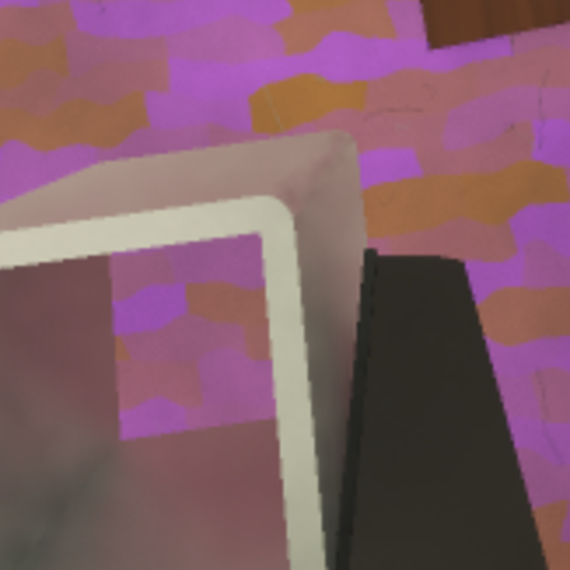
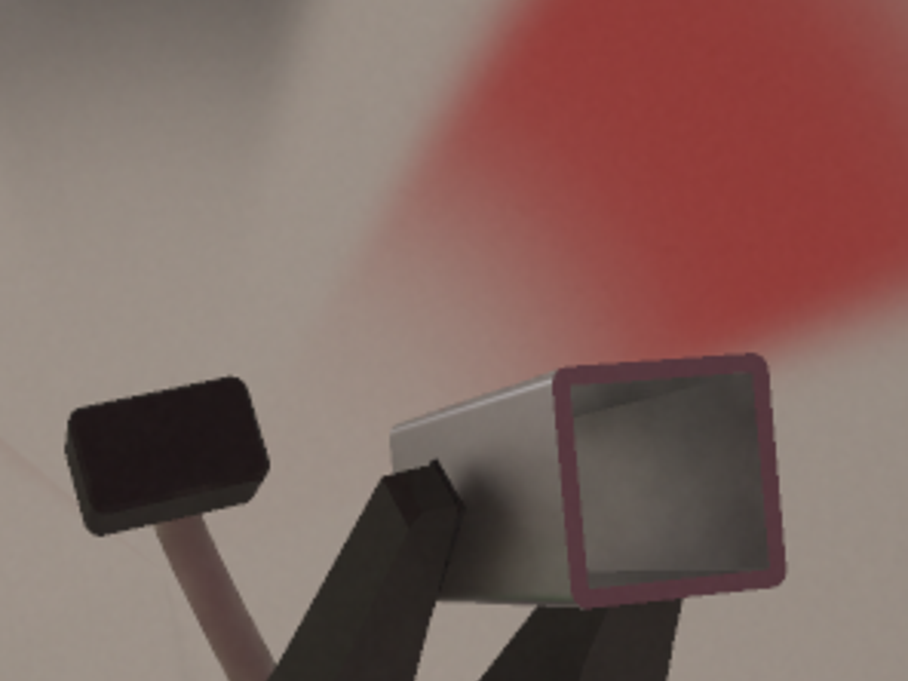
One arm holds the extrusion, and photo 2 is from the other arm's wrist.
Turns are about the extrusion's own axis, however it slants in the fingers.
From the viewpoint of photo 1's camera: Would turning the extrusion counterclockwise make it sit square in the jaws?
no

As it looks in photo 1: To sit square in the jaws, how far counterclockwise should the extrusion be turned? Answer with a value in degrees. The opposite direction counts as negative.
-7.5

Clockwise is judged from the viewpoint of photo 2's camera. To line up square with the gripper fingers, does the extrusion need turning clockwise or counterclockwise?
counterclockwise
